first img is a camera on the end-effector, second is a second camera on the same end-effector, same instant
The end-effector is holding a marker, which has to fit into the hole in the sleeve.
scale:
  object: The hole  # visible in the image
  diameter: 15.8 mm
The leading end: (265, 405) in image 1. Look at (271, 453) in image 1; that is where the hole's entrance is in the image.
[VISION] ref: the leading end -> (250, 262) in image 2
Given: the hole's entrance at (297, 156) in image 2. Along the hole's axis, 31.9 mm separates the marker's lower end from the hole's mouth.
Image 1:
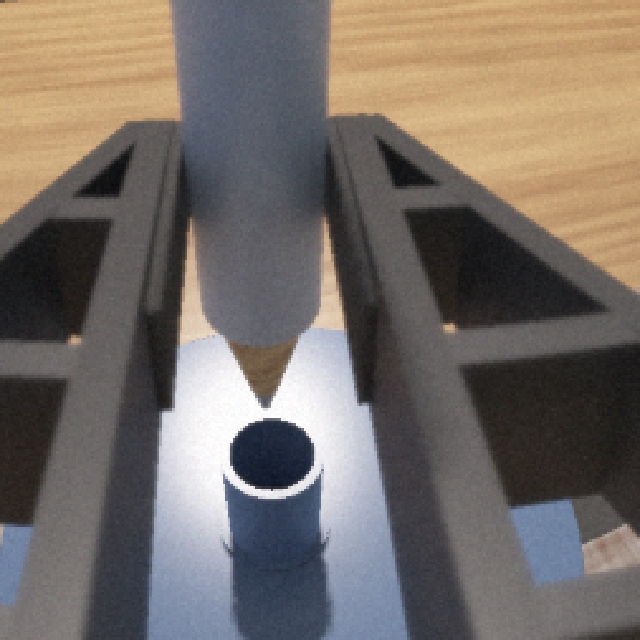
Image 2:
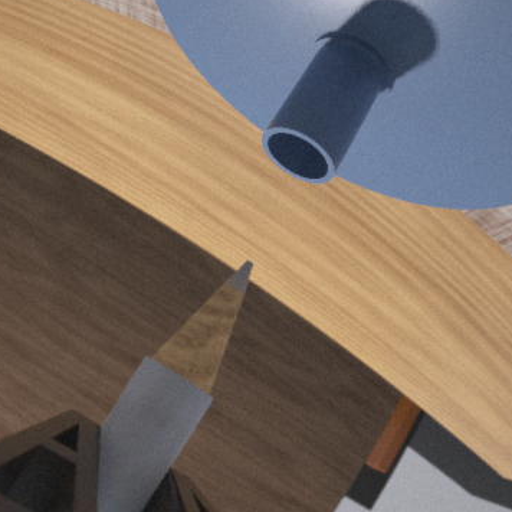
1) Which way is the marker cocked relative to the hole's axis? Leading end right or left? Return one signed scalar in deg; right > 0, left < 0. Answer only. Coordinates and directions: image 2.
0
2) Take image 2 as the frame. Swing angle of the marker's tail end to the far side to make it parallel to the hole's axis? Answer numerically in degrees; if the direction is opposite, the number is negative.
0
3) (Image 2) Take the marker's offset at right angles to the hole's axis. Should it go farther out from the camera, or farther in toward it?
Farther out from the camera, 8.1 mm.
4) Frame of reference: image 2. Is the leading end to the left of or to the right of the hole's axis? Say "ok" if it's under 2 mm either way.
Right
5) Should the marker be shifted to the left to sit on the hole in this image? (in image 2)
Yes
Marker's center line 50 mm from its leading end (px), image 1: (256, 165)
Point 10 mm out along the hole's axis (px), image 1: (270, 427)
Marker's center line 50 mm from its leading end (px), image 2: (114, 480)
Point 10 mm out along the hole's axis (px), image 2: (278, 187)
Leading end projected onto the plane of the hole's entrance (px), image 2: (318, 147)
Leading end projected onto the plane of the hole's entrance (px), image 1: (269, 494)
